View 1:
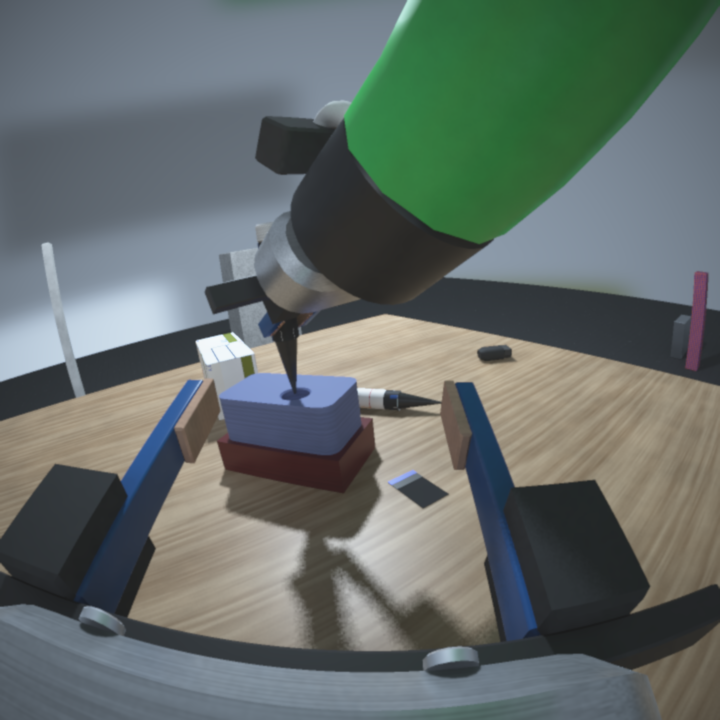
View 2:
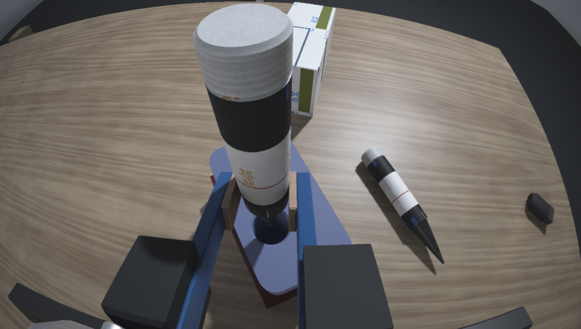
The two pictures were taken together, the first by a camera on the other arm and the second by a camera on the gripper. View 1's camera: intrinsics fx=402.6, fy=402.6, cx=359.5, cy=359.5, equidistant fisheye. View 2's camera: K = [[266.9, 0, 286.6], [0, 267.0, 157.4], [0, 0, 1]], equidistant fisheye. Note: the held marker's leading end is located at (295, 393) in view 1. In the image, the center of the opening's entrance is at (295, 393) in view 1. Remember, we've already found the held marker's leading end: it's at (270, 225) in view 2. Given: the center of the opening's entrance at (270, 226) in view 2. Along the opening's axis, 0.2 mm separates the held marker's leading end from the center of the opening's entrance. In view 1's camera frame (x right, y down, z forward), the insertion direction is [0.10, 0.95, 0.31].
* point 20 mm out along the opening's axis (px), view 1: (290, 364)
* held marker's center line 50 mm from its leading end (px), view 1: (282, 316)
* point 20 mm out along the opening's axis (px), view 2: (268, 212)
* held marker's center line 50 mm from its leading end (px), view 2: (263, 180)
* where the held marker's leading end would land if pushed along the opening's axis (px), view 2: (270, 225)
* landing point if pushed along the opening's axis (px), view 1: (295, 393)
